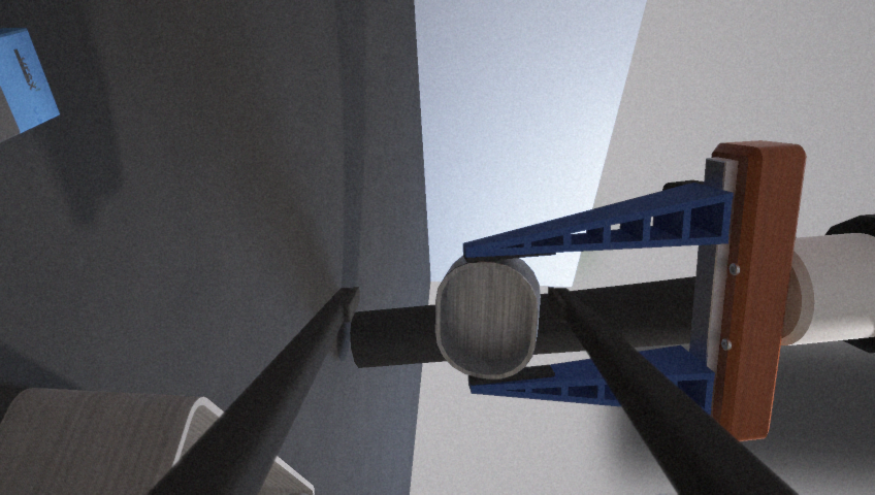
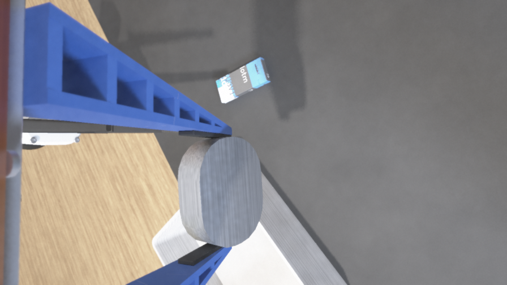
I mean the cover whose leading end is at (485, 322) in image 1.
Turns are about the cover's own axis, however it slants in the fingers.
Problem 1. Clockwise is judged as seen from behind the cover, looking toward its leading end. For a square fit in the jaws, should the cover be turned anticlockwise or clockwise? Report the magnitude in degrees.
4° clockwise
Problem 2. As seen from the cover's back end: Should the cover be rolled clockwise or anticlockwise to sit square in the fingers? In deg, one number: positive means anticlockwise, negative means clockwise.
-4
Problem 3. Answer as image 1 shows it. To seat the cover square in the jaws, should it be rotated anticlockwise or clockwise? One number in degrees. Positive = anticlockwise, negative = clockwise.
4
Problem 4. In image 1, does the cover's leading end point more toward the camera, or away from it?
Toward
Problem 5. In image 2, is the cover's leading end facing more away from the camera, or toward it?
Away
